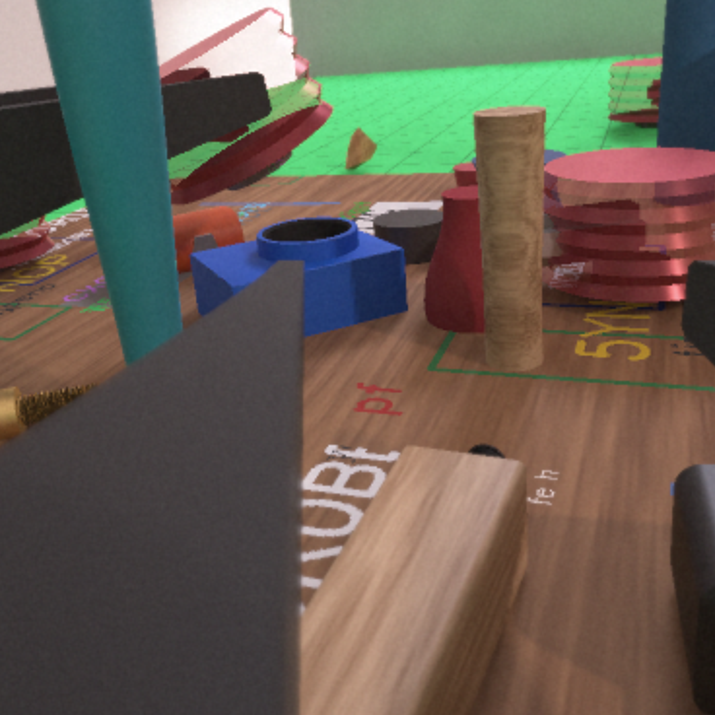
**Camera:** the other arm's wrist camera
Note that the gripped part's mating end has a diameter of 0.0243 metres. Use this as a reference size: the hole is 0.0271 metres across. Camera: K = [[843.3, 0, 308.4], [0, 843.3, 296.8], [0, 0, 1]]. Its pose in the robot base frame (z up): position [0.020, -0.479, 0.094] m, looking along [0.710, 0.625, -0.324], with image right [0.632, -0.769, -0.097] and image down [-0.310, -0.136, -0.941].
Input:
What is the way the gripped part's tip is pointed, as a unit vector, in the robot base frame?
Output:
[0.31, -0.24, -0.92]
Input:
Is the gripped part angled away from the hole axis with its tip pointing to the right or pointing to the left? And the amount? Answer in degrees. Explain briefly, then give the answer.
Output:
Tip at (259, 170)
30 mm back along its center line: (209, 83)
If it were straight, that would be at (248, 70)
The difference has a component of 39.6 px to the left
At about 3.37 px/mm, that's 39.6 / 3.37 = 11.8 mm
Its tail end leans asin(11.8 / 30) = 23° that way, so its tip points to the right
Answer: 23° right
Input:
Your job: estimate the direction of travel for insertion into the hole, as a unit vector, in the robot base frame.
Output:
[0.00, 0.00, -1.00]
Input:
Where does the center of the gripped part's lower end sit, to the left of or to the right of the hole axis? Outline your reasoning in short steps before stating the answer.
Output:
Tip at (259, 170), hole at (306, 229)
Gap along the axis ≈ 21.2 mm
Pushed straight in, it lands at (267, 236)
Its miss has a component of 39.6 px to the left
Scale that way ≈ 3.13 px/mm
Offset = 39.6 / 3.13 = 12.7 mm
Answer: Left
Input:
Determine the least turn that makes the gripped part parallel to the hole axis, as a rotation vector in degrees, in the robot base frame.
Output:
[14, 18, 0]
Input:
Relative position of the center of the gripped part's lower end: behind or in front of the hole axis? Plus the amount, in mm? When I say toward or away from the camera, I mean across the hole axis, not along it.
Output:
Hard to tell from this view: probably between 7.0 mm in front and 4.0 mm behind. A closer look or another angle would help.
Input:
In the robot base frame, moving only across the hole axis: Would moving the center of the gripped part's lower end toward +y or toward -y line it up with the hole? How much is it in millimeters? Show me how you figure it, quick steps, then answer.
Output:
Move to the right ≈ 12.7 mm, along [0.67, -0.74, 0.00]
Move away from the viewer ≈ 3.5 mm, along [0.74, 0.67, 0.00]
y: 12.7 × -0.74 + 3.5 × 0.67 = -7.1 mm
Answer: 7.1 mm -y
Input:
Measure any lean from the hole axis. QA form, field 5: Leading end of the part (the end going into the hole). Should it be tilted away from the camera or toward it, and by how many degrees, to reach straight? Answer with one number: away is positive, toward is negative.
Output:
-4°
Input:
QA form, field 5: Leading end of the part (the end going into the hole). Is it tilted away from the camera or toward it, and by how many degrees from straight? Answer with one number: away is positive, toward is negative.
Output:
4°
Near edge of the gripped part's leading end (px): (261, 179)
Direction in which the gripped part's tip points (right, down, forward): [0.48, 0.80, 0.37]
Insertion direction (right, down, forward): [0.10, 0.94, 0.32]
